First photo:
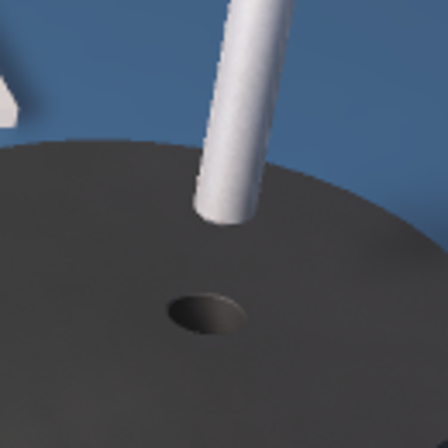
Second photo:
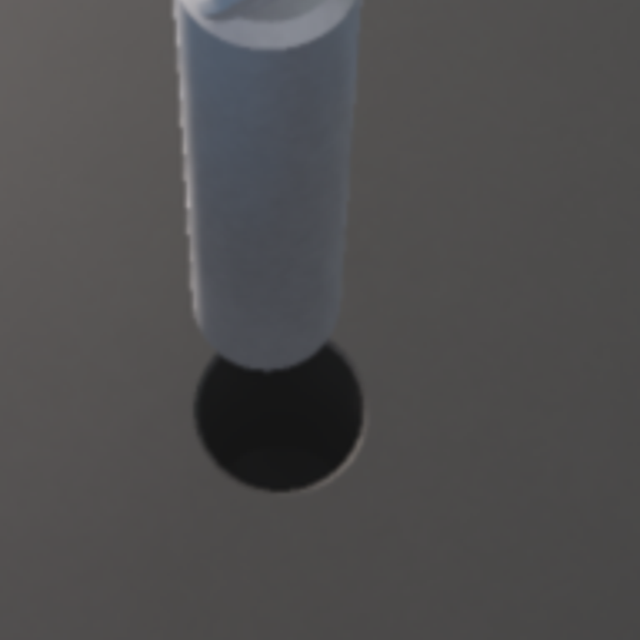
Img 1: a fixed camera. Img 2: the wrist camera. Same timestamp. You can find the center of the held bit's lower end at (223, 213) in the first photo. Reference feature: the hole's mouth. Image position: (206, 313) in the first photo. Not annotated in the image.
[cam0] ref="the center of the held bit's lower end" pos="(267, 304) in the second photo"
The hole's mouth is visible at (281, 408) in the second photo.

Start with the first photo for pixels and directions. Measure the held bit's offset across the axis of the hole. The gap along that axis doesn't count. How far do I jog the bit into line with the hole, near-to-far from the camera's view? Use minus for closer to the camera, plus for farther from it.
+1.1 mm
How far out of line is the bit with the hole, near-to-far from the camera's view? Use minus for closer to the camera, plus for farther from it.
-1.1 mm
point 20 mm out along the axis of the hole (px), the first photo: (226, 202)
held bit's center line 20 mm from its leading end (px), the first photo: (244, 100)
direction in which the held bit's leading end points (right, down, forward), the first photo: [-0.20, 0.94, 0.27]
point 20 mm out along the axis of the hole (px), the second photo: (282, 301)
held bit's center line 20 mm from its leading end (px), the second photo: (267, 174)
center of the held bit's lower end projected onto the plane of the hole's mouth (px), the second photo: (267, 404)
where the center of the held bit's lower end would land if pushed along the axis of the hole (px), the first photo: (205, 316)
